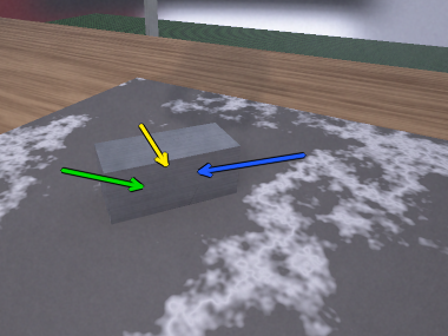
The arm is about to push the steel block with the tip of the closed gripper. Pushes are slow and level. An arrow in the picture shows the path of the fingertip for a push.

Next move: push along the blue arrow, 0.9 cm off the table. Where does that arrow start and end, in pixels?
From [303, 155] to [200, 171]

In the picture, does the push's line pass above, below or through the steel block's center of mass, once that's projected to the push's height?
Through it

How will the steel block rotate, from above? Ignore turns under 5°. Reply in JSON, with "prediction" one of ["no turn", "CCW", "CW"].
{"prediction": "no turn"}
